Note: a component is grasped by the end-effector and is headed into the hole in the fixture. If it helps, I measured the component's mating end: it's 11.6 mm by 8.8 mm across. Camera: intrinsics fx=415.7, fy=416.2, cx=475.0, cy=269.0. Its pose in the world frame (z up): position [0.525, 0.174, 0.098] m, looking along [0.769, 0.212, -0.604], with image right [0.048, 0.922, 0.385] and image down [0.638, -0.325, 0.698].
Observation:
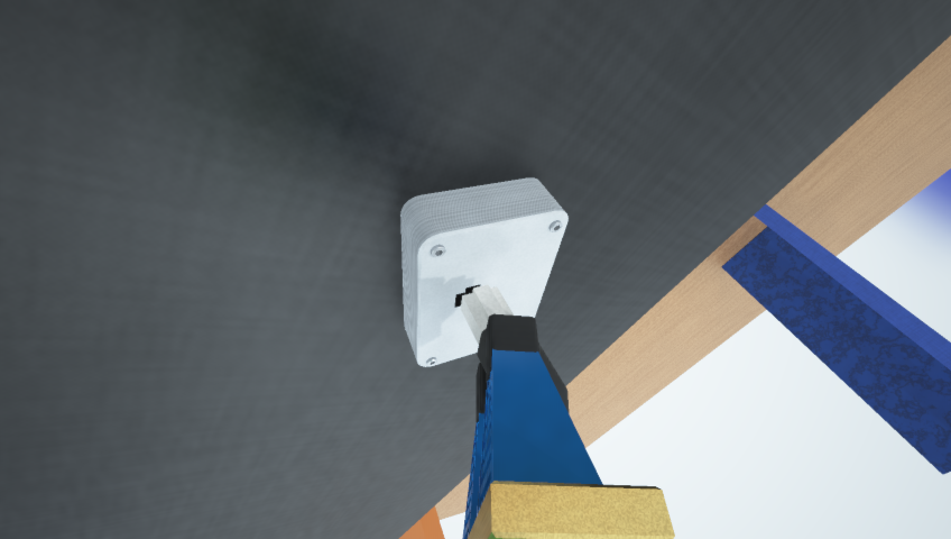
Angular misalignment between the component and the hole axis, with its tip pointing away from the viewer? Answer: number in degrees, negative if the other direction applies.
-1
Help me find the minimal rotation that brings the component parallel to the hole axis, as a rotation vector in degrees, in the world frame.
[1, -1, 0]
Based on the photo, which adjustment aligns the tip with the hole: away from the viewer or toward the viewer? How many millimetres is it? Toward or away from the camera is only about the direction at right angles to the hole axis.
10.4 mm away
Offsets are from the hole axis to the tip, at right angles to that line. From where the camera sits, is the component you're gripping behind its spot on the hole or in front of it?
In front
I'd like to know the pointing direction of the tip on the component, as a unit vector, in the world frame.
[-0.01, -0.02, -1.00]
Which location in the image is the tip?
[478, 297]
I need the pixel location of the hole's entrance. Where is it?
[471, 297]
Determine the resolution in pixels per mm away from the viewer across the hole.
1.6
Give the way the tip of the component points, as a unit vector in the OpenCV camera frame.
[-0.40, -0.70, 0.59]
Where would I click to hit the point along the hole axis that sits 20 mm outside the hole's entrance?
[495, 344]
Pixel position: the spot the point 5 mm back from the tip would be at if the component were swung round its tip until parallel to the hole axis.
[484, 309]
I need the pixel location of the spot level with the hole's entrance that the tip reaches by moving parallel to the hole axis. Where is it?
[468, 278]
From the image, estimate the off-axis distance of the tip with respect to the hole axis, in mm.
10.6
